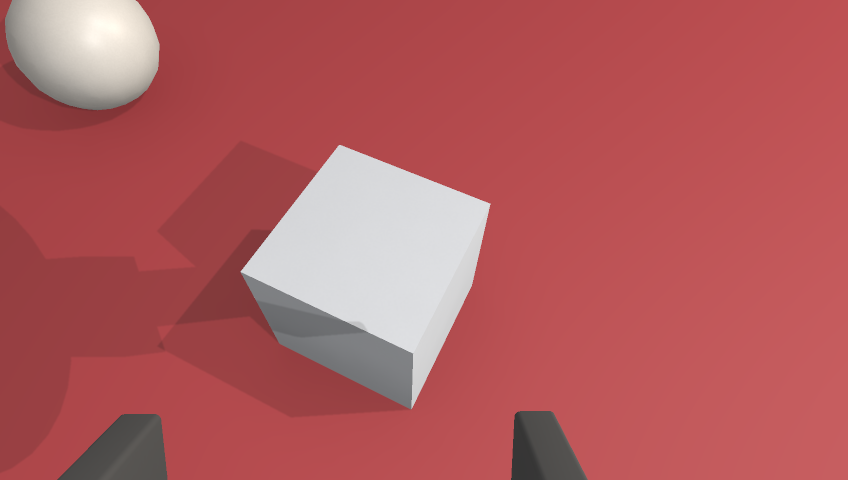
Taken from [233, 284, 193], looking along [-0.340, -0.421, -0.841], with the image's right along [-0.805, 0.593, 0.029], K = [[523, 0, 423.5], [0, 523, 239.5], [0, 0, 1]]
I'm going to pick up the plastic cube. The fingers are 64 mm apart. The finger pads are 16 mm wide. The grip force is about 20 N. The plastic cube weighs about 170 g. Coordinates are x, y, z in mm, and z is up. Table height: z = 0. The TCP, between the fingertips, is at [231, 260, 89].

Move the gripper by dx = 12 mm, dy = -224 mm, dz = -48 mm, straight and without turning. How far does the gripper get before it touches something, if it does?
All the way

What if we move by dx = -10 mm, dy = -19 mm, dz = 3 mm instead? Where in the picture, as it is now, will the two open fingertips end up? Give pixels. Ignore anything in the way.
[172, 334] and [487, 333]
